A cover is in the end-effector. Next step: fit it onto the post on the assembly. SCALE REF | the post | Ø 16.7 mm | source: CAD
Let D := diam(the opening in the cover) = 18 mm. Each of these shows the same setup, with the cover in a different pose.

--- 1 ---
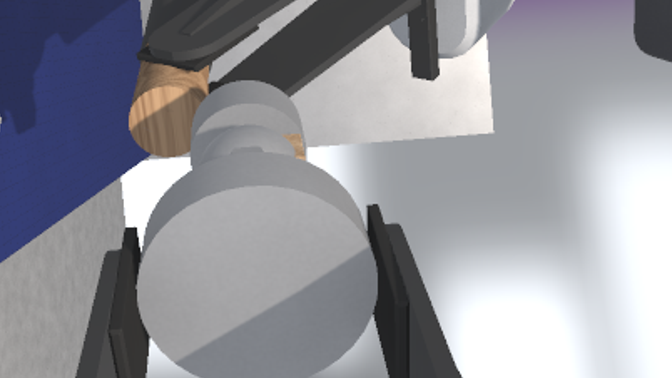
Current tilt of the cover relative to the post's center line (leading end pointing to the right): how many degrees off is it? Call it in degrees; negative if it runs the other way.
0
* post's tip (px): (168, 122)
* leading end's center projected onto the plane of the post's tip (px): (245, 113)
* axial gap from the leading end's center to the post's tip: 8.3 mm

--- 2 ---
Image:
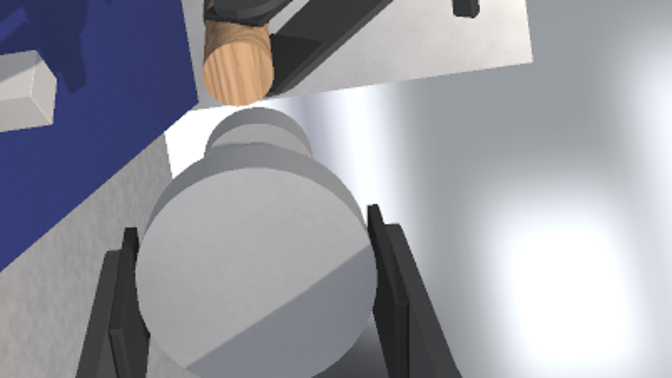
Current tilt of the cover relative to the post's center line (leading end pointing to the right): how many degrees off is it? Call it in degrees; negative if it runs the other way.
+2
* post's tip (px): (238, 75)
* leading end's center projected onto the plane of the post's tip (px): (254, 95)
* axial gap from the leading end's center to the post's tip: 29.6 mm

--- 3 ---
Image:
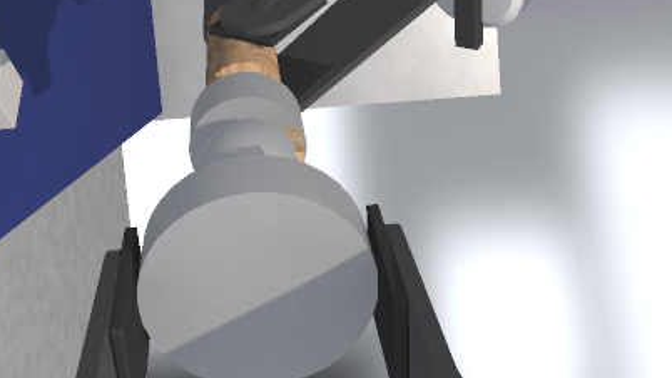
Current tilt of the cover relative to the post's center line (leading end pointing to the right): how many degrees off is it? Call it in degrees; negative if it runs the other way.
0
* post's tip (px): (244, 97)
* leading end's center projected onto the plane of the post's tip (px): (244, 97)
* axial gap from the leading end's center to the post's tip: 10.9 mm

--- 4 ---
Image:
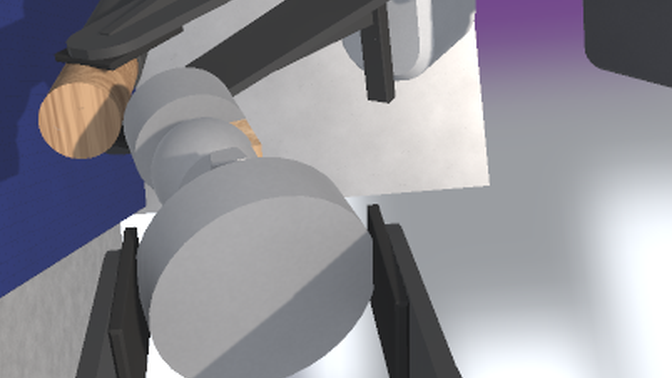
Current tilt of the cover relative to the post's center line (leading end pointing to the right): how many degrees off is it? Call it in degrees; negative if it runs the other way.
-18
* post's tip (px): (79, 121)
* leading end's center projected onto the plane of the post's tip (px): (180, 108)
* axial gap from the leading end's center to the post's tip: 5.4 mm

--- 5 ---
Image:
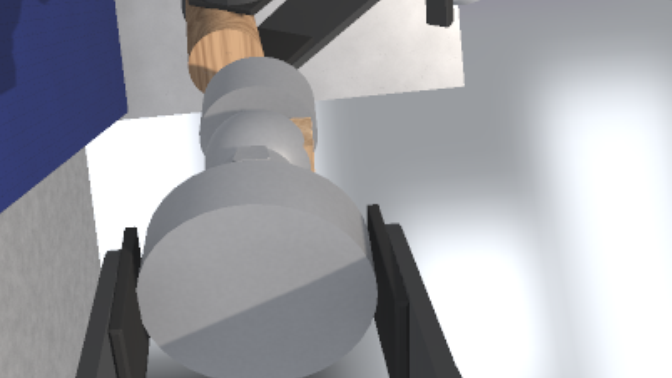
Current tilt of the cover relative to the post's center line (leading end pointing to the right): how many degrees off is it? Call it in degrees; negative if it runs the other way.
+6
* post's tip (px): (226, 65)
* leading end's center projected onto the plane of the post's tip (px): (251, 72)
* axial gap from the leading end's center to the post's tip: 16.1 mm

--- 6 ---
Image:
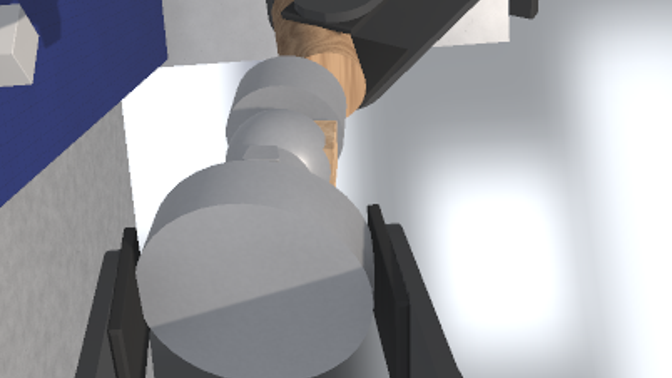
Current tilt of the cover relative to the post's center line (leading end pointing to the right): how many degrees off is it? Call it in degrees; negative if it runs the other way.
+11
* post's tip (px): (325, 89)
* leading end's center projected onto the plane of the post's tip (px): (289, 99)
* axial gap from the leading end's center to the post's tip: 2.2 mm

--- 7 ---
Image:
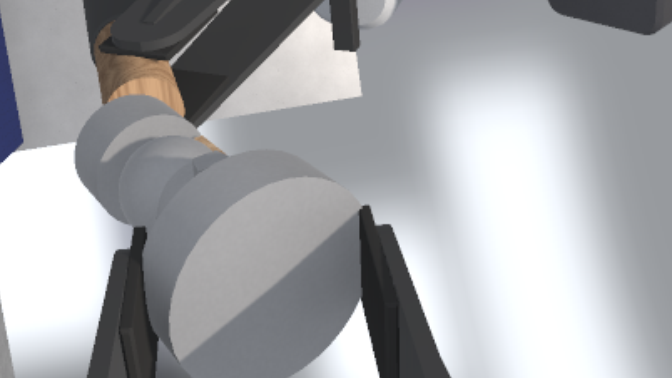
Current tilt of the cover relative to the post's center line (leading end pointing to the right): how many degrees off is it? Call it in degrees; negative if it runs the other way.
-18
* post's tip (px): (145, 114)
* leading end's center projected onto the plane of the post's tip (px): (123, 121)
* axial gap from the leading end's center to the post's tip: 11.8 mm
